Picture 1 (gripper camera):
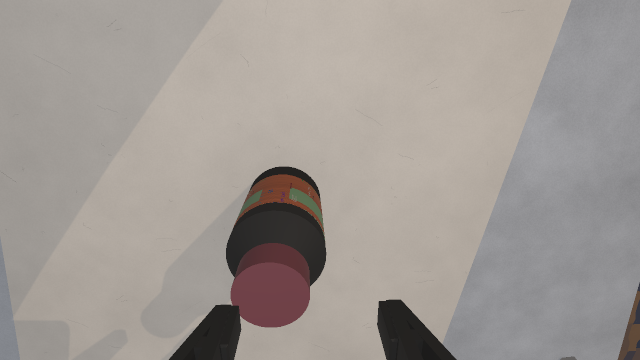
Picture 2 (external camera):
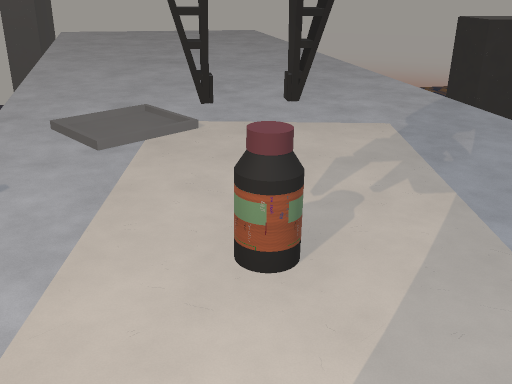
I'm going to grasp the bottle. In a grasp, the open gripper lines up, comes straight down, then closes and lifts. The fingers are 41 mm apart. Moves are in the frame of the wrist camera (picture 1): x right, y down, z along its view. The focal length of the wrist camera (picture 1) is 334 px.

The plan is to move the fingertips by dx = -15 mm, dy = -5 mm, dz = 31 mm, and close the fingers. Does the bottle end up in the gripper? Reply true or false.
true

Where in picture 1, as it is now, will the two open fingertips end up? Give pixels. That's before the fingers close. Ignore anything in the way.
(220, 271) and (325, 268)

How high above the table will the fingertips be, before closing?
72 mm

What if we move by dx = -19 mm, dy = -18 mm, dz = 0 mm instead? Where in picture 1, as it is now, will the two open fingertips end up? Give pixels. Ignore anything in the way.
(176, 254) and (314, 251)

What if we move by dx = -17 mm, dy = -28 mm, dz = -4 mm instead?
(175, 224) and (320, 221)

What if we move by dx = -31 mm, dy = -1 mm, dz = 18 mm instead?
(165, 291) and (282, 288)

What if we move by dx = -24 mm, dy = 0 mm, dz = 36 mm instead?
(202, 280) and (303, 277)
